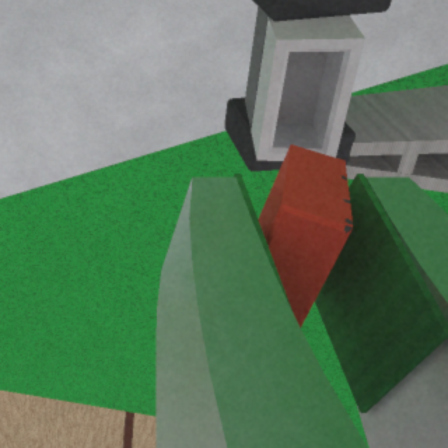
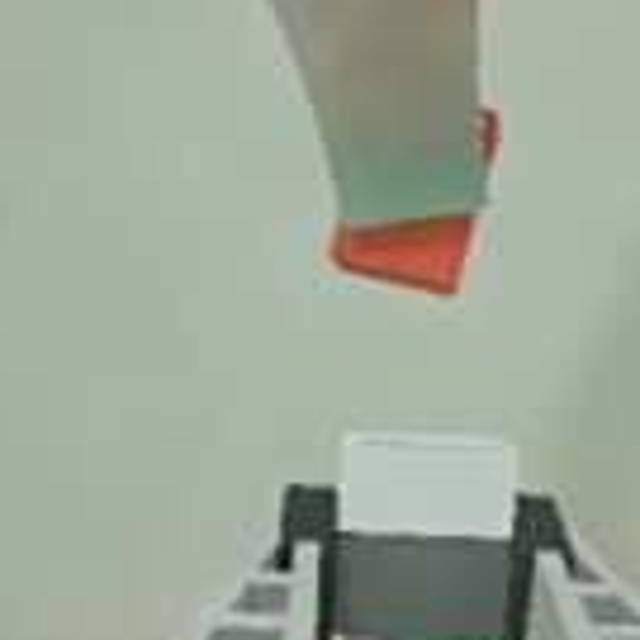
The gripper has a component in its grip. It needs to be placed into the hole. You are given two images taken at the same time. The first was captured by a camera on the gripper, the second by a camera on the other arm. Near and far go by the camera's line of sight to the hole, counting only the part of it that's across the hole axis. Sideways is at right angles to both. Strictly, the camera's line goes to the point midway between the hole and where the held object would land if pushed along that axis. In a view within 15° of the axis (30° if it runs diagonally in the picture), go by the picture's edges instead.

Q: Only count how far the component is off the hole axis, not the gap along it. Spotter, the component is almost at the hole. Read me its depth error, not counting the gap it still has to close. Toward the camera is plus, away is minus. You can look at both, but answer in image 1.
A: -3.3 mm
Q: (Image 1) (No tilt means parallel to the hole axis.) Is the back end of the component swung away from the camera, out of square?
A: No
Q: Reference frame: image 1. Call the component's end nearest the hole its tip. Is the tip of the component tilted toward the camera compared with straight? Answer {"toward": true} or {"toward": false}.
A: {"toward": false}
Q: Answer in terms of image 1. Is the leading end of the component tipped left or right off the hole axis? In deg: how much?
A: Right, 6°
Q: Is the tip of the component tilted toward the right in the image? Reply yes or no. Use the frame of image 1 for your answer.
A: yes
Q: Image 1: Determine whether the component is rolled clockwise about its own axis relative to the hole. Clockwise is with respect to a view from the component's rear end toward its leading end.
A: Yes
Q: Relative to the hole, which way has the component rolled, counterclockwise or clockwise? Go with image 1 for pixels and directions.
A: Clockwise
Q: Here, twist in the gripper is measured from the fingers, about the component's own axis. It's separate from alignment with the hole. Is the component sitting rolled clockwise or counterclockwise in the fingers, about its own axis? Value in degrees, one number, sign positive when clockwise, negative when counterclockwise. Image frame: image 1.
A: 11
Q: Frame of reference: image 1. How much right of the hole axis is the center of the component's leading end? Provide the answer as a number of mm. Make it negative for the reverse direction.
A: -5.5
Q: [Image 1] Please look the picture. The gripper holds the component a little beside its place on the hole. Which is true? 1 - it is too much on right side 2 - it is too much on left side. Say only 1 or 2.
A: 2
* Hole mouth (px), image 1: [306, 104]
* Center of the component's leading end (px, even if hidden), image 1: [293, 203]
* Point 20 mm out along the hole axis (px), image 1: [333, 174]
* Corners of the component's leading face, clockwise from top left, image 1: [293, 147], [339, 161], [293, 256], [252, 241]
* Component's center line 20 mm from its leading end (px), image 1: [286, 268]
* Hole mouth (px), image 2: [426, 442]
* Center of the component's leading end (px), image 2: [391, 278]
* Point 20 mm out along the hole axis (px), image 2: [436, 276]
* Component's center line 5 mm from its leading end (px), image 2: [402, 240]
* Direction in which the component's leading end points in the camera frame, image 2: [-0.27, 0.95, -0.12]
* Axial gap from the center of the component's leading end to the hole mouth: 19.4 mm
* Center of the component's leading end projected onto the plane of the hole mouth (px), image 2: [382, 435]
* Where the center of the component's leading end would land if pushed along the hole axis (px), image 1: [275, 133]
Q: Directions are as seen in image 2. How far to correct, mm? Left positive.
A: -5.4 mm
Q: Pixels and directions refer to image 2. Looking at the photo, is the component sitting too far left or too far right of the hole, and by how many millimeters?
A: Too far left, 5.4 mm
